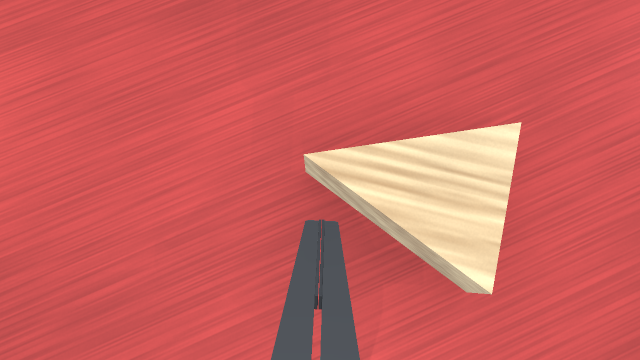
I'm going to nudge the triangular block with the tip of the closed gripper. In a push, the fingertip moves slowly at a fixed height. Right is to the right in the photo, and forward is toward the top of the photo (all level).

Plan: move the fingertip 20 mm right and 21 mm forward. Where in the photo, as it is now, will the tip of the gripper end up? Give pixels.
(378, 165)

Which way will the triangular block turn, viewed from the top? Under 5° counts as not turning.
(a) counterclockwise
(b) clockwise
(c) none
b
